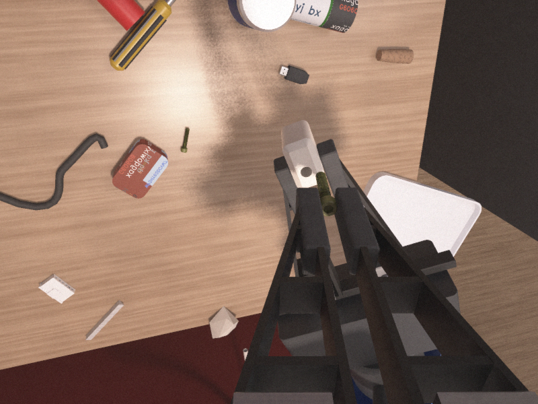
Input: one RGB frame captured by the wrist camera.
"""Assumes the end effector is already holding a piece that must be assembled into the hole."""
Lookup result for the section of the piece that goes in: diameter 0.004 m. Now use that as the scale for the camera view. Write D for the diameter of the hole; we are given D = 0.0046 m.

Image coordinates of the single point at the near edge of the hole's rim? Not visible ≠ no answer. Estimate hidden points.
(305, 166)
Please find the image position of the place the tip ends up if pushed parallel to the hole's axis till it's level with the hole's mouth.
(319, 172)
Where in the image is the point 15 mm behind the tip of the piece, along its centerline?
(325, 196)
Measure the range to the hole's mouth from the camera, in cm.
15.4 cm
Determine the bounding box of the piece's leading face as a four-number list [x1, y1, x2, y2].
[315, 171, 325, 180]
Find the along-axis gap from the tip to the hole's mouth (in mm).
3.1
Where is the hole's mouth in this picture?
(306, 172)
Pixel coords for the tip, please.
(320, 175)
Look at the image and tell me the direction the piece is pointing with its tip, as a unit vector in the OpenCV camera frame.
[0.00, -0.53, 0.85]
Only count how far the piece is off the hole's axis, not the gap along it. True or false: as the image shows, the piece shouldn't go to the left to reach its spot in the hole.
False
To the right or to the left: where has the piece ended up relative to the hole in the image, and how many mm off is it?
To the right, 5.0 mm
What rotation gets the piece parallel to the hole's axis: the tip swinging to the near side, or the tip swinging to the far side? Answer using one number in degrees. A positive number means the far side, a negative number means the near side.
0
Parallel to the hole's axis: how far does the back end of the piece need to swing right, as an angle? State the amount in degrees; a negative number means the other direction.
0
